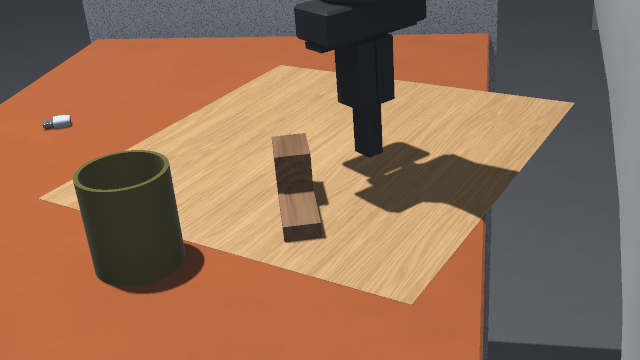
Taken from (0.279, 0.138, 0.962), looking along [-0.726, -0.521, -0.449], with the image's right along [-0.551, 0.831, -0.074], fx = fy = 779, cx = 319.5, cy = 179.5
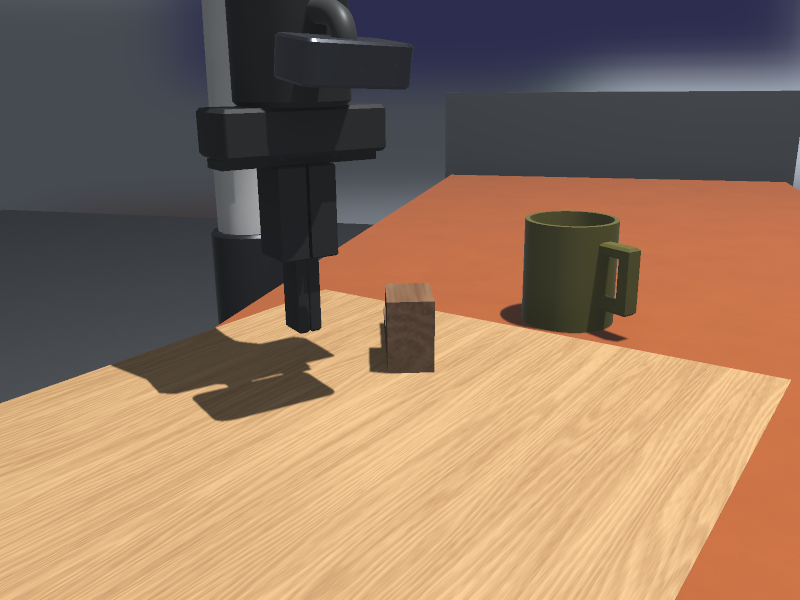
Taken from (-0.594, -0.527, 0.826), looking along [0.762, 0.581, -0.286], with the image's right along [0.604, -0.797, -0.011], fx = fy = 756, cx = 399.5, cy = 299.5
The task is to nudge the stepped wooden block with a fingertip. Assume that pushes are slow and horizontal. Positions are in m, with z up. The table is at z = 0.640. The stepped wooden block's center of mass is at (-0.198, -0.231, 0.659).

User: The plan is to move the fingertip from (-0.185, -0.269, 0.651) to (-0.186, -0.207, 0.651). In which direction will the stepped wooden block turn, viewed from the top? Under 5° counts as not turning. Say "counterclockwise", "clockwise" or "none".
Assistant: counterclockwise
